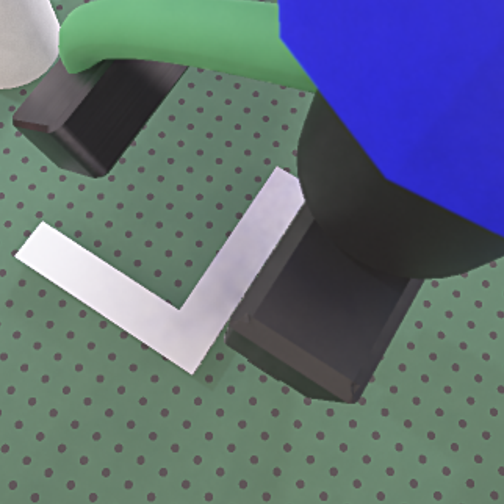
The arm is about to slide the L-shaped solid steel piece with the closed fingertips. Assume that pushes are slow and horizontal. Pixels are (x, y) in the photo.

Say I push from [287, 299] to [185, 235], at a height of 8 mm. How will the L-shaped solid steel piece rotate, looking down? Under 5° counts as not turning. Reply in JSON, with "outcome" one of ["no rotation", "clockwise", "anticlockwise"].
{"outcome": "anticlockwise"}
